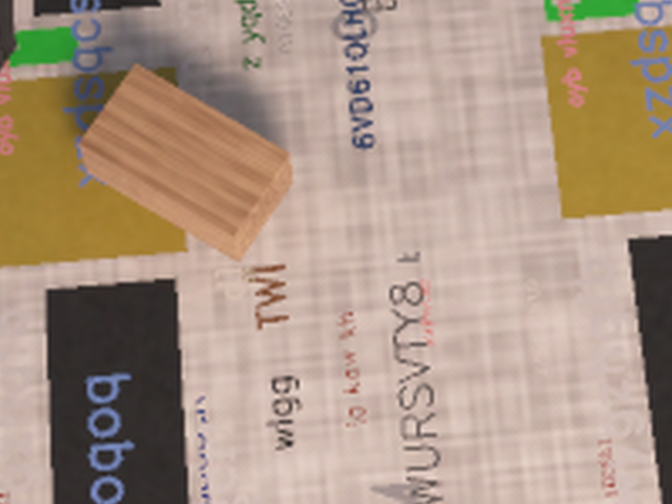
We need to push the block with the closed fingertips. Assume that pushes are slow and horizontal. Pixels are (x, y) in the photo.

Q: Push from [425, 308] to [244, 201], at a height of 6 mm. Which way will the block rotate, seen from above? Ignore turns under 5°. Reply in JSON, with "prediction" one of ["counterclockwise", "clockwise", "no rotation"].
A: {"prediction": "no rotation"}
